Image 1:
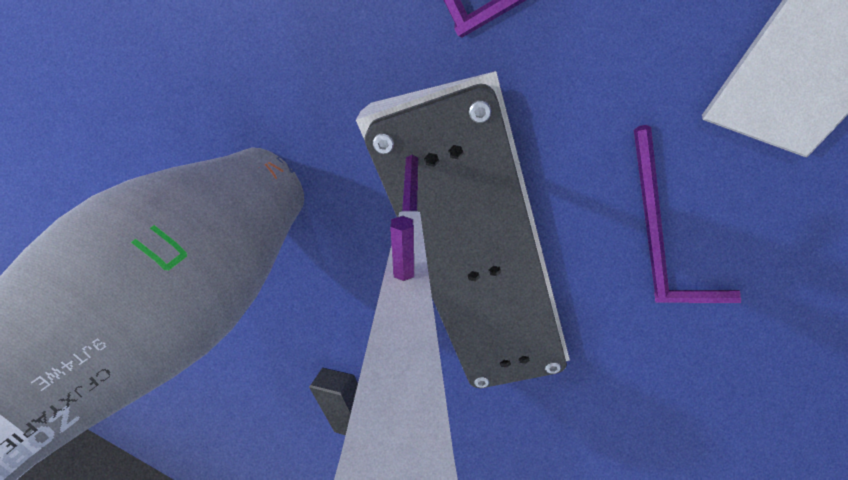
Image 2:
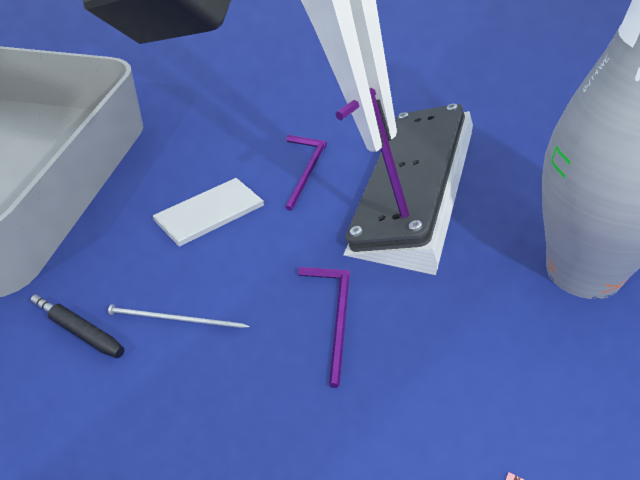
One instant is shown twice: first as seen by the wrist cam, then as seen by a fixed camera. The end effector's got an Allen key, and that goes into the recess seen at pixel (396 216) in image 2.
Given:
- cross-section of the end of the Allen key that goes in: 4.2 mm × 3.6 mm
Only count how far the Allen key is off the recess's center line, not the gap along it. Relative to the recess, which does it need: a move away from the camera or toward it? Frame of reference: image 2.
away
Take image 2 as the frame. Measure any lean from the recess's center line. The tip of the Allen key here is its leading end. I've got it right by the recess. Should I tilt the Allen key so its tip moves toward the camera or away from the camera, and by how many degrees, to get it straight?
Tip away from the camera, 6°
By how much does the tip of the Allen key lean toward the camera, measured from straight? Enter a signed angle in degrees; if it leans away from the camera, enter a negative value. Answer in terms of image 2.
6°
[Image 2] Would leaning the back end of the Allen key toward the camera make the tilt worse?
No
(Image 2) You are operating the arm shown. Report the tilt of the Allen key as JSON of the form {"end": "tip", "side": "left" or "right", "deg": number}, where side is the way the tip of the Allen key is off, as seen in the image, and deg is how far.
{"end": "tip", "side": "left", "deg": 3}
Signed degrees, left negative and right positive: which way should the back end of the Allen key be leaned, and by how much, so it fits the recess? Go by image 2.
-3°
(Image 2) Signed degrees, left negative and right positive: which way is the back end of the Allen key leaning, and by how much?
+3°
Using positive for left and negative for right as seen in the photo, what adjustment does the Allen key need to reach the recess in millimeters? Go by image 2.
+4 mm
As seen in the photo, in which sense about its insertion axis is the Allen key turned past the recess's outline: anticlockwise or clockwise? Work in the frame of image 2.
clockwise
